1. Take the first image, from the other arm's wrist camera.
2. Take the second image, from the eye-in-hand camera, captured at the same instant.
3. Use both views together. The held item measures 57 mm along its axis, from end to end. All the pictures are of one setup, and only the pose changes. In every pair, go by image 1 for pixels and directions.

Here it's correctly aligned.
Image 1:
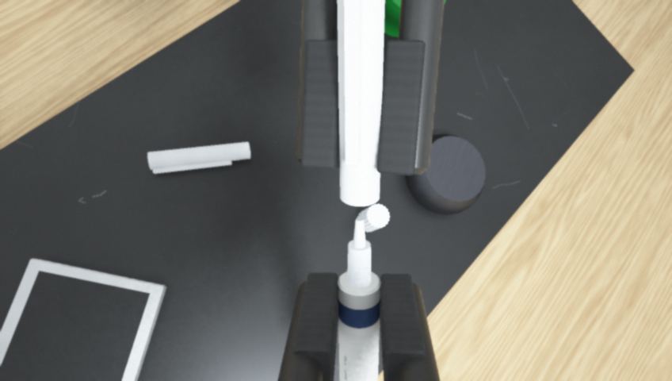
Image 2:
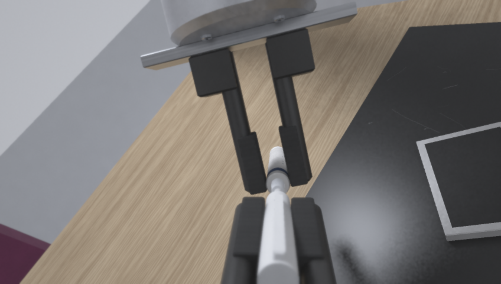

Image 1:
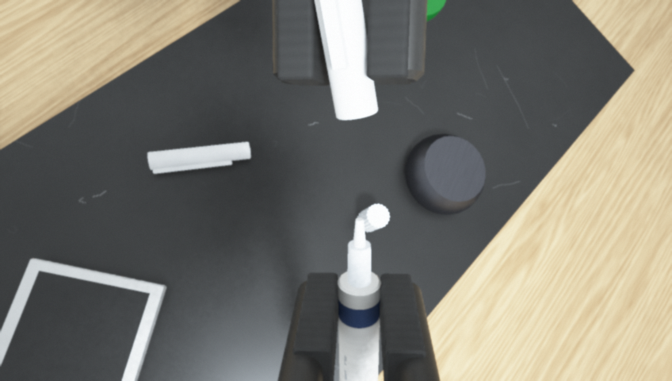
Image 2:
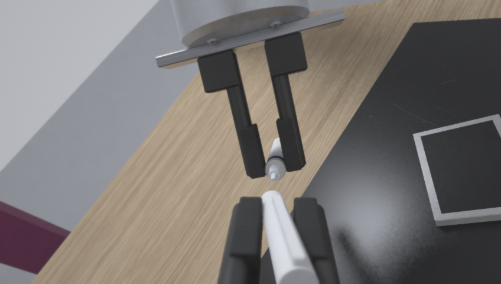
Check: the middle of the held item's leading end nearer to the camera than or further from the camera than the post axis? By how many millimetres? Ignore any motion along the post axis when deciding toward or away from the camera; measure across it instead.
further, 1.3 mm
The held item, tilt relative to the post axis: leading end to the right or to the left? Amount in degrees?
right, 10°
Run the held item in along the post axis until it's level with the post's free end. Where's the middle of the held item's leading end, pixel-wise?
(356, 217)
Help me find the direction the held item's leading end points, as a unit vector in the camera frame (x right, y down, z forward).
[0.18, 0.92, 0.35]

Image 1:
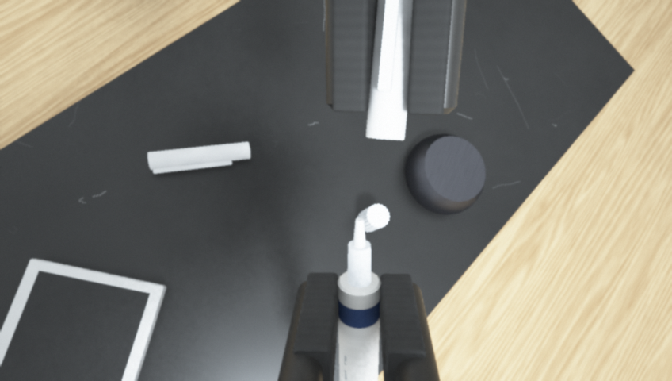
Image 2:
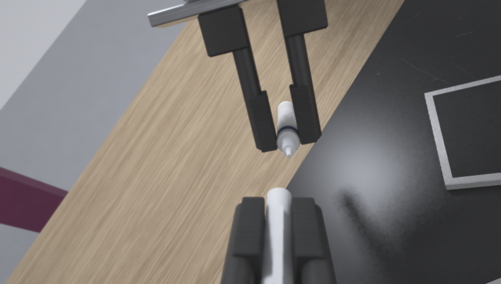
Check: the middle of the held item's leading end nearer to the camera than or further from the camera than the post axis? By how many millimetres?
further, 8.9 mm
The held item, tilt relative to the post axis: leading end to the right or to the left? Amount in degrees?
left, 4°
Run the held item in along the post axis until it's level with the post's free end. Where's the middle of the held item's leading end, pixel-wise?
(382, 205)
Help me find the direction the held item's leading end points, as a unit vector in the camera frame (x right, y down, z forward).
[-0.08, 0.99, 0.12]

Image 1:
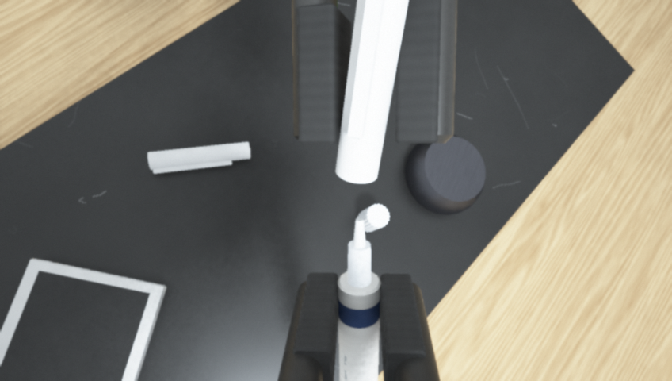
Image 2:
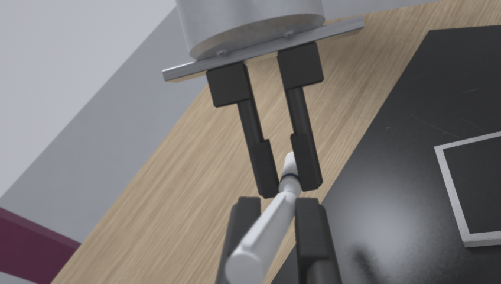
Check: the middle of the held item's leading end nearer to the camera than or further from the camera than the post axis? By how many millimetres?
nearer, 4.4 mm
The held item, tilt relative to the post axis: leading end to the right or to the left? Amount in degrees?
left, 8°
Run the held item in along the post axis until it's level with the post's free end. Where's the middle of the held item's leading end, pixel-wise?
(356, 227)
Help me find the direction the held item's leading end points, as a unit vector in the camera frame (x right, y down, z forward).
[-0.12, 0.88, 0.46]

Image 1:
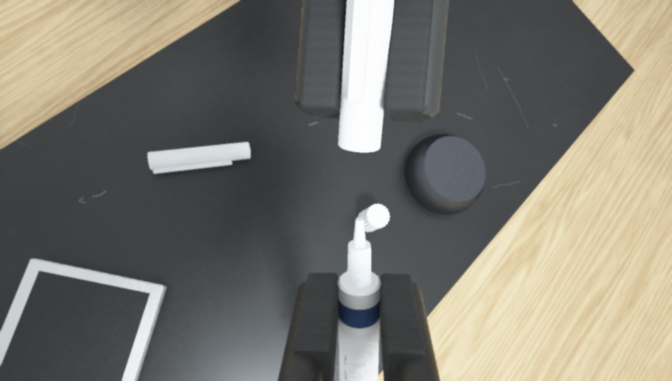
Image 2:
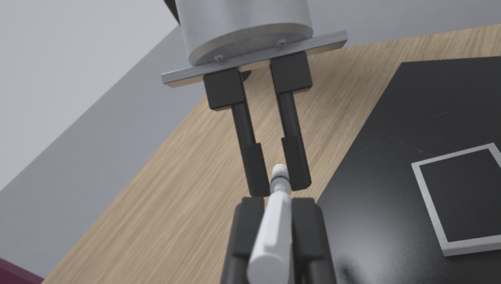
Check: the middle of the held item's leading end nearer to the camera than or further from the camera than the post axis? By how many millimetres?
nearer, 1.5 mm
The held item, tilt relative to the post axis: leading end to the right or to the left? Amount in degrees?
left, 4°
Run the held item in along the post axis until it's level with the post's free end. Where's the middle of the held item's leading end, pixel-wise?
(358, 222)
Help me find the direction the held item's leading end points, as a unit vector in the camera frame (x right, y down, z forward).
[-0.06, 0.94, 0.34]

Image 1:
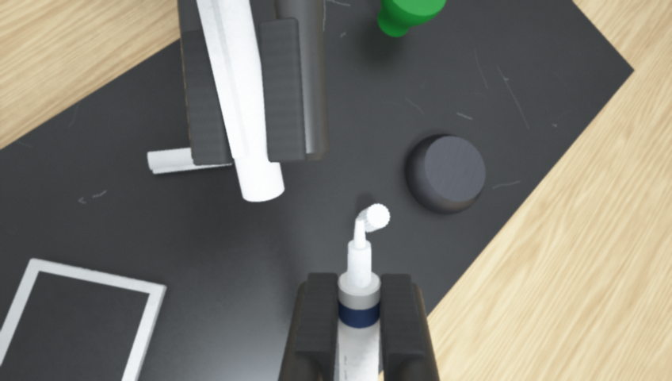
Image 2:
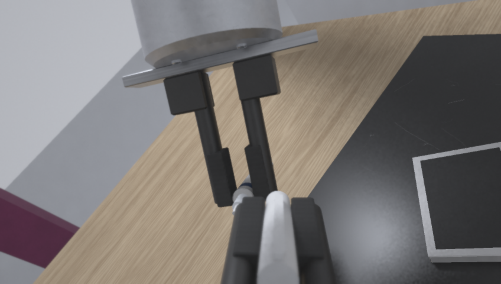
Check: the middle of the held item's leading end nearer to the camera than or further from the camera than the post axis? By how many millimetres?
nearer, 3.2 mm
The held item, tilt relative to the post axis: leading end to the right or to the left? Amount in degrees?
right, 6°
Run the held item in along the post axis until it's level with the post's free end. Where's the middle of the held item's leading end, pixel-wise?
(267, 229)
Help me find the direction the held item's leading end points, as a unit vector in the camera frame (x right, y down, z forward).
[0.12, 0.92, 0.38]
